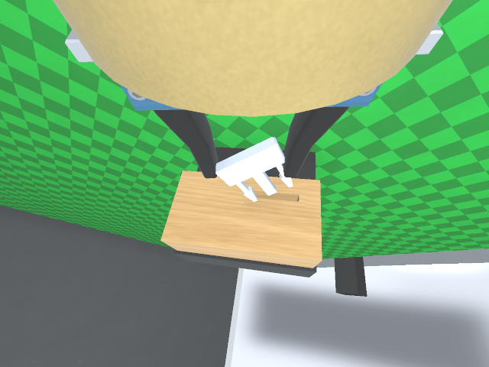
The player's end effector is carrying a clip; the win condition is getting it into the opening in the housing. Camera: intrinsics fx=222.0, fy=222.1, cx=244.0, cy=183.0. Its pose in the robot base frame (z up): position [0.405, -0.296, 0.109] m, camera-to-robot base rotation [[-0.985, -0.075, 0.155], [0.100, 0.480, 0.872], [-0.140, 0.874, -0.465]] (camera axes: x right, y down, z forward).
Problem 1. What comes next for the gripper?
Tilt the clip's rear end 20 degrees right, pivoting on its leading end. Twist it 20 degrees clockwise, as seen from its rear end. Shift the clip 1.9 mm right and 1.0 mm to the near side. Then push it straight in.
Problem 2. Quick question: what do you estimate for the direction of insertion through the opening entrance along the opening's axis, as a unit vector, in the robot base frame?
[0.00, 1.00, 0.00]
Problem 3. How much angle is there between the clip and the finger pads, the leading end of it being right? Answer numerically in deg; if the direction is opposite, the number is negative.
24
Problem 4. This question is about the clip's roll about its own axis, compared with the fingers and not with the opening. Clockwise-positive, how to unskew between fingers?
+12°
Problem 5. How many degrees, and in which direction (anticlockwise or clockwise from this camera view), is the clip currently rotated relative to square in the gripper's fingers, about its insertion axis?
12°, anticlockwise
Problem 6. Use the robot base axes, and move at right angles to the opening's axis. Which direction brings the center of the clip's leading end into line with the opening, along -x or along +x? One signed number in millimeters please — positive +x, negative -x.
-2.0
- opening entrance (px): (274, 196)
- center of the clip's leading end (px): (272, 191)
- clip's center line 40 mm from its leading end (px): (247, 159)
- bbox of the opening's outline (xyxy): [250, 190, 299, 201]
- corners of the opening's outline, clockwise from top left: (251, 190), (299, 194), (299, 201), (250, 197)
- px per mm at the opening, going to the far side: 1.3
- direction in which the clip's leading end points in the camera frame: [0.43, 0.45, 0.78]
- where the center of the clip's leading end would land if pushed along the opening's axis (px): (272, 194)
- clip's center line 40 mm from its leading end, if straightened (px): (272, 157)
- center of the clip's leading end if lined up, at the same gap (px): (274, 192)
